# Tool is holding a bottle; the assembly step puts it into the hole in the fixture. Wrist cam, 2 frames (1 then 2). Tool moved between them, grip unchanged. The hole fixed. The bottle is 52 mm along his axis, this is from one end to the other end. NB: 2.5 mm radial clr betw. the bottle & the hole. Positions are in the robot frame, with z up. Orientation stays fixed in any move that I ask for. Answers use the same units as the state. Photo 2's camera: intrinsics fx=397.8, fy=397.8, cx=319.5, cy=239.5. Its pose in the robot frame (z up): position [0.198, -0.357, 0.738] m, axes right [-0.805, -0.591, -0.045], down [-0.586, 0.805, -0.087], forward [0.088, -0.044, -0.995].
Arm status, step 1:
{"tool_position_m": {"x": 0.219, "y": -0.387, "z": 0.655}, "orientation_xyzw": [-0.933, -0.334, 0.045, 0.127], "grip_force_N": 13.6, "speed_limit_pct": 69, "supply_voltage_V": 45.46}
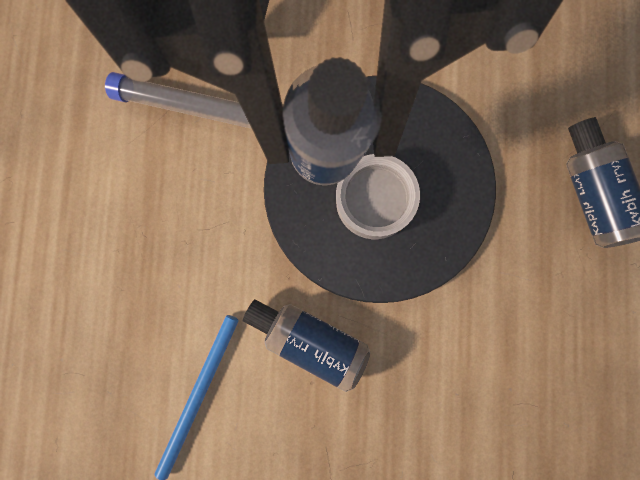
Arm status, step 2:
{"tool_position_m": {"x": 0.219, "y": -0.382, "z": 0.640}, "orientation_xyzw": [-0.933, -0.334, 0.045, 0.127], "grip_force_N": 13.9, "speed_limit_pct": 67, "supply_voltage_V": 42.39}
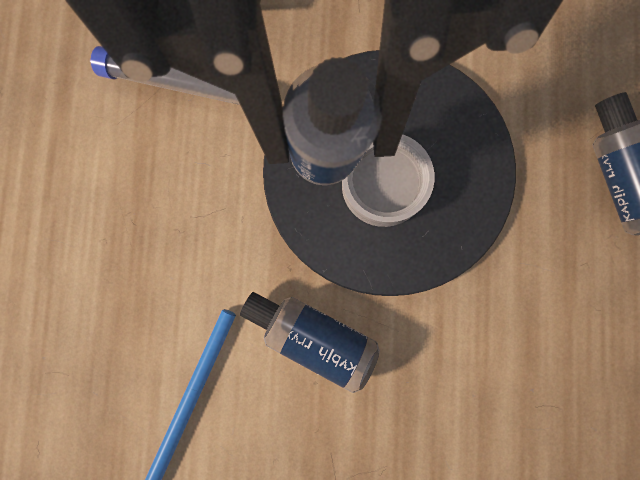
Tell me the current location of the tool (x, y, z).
{"x": 0.219, "y": -0.382, "z": 0.640}
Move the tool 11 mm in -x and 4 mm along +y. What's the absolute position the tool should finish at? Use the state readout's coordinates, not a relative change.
{"x": 0.208, "y": -0.378, "z": 0.640}
